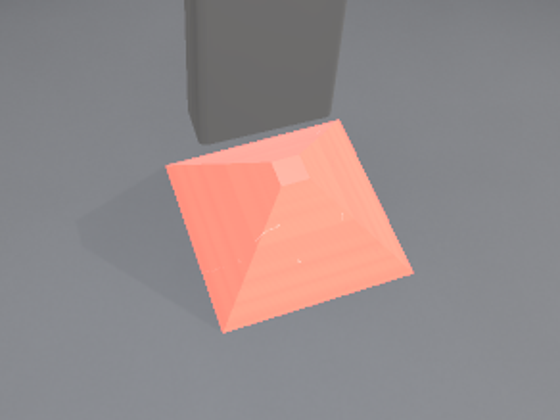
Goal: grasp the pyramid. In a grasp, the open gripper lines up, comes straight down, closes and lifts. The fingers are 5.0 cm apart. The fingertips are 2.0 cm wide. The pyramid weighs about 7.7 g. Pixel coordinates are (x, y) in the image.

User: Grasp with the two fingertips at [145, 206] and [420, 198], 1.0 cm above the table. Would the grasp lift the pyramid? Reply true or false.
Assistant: false
